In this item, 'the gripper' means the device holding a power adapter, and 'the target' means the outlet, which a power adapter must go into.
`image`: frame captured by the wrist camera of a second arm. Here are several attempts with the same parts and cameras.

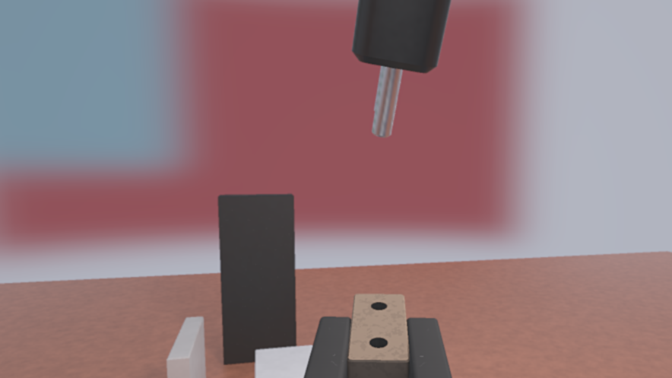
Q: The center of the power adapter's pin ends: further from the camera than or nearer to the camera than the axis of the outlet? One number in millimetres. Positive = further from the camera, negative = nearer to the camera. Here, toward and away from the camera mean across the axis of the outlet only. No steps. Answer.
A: 0.0
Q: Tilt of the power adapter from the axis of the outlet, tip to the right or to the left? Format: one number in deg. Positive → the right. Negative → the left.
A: -9
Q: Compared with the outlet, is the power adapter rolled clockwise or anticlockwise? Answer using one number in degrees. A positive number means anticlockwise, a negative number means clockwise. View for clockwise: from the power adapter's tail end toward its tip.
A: 0
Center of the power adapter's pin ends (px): (381, 123)
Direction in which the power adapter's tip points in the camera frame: [-0.17, 0.88, 0.44]

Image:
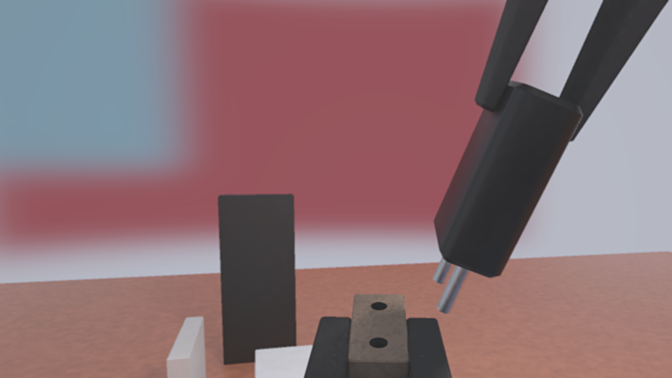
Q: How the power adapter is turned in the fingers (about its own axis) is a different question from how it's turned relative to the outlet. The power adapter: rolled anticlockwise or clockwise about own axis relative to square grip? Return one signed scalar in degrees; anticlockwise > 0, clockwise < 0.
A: 0
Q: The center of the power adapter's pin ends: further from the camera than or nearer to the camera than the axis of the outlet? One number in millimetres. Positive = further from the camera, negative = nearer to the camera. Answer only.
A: 12.0
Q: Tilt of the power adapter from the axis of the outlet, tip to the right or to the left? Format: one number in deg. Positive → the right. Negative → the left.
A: -20
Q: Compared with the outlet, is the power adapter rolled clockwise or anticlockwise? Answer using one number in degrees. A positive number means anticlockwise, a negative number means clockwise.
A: -3
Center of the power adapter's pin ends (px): (440, 295)
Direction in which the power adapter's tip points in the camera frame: [-0.36, 0.88, 0.30]

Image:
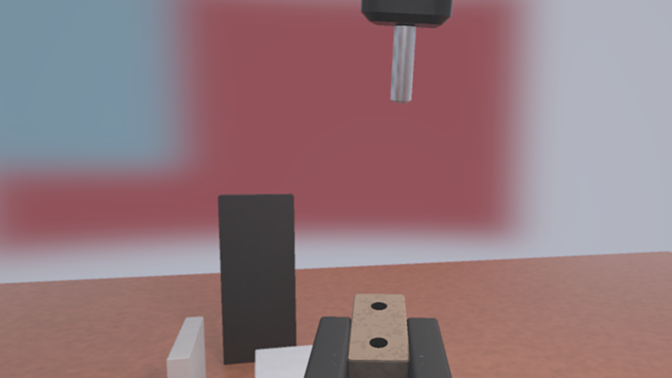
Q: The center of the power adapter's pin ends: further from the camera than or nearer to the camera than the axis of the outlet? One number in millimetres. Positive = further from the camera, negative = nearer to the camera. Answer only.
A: -3.0
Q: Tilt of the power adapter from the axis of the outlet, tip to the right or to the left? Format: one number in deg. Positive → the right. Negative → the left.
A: -2
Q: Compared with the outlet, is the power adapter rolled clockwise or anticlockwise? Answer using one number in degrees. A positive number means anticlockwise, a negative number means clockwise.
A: -3
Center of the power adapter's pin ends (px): (401, 97)
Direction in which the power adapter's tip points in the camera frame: [-0.05, 0.94, 0.34]

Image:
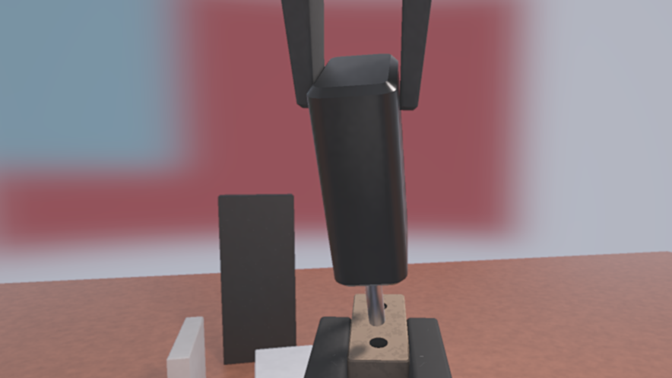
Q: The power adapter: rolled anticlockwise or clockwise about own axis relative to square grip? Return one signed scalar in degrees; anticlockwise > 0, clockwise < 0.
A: 0
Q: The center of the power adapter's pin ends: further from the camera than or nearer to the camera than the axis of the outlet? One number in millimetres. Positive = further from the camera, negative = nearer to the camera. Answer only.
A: 1.9
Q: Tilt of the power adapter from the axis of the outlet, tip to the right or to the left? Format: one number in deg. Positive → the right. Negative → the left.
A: 5
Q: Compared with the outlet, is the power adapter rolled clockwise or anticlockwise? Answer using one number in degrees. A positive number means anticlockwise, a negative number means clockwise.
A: -3
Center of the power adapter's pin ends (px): (378, 299)
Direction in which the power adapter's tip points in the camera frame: [0.08, 0.87, 0.49]

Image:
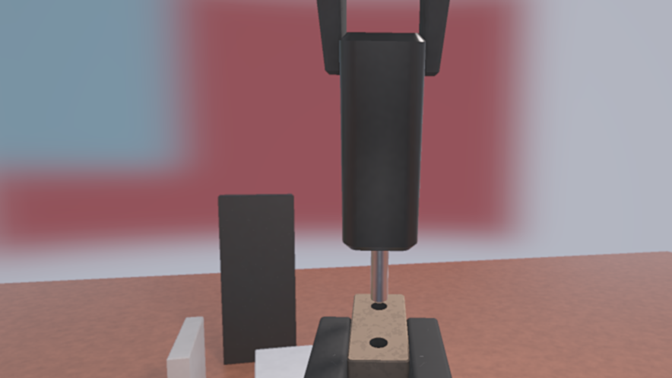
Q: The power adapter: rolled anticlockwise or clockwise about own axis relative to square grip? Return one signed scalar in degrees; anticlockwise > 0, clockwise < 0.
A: 0
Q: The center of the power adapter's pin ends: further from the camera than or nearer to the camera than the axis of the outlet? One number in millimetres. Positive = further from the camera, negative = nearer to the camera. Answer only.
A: 0.0
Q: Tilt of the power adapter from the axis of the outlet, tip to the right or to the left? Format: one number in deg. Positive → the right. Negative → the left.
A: 0
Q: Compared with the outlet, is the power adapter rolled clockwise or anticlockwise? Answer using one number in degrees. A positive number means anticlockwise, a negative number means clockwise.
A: 0
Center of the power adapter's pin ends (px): (379, 282)
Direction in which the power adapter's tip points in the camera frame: [-0.01, 0.94, 0.34]

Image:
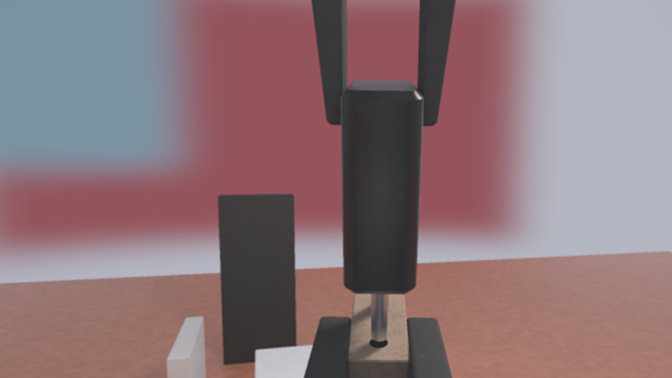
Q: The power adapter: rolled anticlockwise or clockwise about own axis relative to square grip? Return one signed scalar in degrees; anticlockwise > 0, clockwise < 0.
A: 0
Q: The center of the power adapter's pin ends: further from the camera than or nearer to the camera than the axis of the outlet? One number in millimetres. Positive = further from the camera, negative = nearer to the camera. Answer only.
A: 0.0
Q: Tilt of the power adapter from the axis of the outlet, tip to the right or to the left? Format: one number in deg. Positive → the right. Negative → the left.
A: 0
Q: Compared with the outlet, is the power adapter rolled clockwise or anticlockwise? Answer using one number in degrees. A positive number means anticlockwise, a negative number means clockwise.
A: 0
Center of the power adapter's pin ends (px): (379, 318)
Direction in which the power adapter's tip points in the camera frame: [-0.01, 0.94, 0.34]

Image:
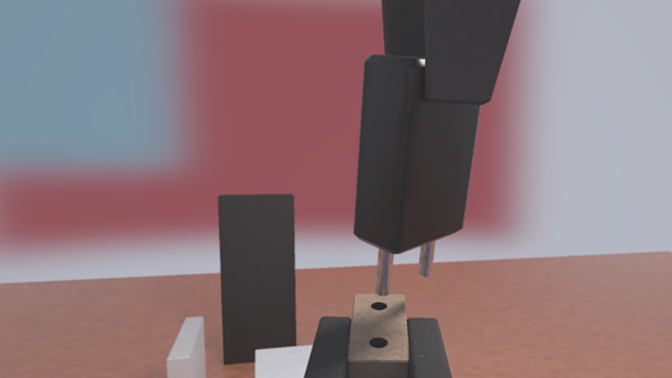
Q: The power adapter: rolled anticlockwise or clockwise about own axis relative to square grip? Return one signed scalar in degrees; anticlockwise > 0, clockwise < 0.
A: 31
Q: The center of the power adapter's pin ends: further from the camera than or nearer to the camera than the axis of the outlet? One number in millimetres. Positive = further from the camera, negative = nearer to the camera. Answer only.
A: 10.3
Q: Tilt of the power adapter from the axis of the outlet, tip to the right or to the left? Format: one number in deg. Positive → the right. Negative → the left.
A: -4
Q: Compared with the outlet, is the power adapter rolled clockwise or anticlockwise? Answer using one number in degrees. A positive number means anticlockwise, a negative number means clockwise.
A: -43
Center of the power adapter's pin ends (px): (404, 283)
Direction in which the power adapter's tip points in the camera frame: [-0.08, 0.94, 0.34]

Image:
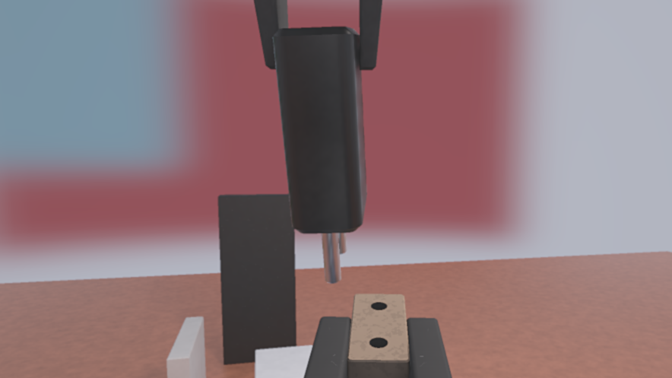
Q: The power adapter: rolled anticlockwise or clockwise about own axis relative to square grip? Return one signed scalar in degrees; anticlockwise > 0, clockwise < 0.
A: -3
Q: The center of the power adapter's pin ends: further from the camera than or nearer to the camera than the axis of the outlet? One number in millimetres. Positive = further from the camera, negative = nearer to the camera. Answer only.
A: 8.8
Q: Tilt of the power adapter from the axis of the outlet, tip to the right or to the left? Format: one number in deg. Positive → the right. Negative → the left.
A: 3
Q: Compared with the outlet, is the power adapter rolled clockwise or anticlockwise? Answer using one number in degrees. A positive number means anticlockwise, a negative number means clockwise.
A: -1
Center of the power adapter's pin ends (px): (336, 265)
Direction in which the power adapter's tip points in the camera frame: [0.03, 0.94, 0.34]
